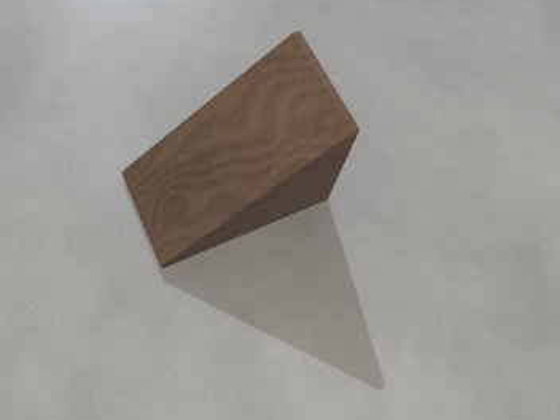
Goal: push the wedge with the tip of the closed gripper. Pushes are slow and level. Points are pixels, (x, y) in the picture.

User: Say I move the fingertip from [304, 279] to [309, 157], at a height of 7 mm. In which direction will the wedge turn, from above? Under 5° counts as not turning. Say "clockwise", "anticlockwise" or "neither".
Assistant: anticlockwise
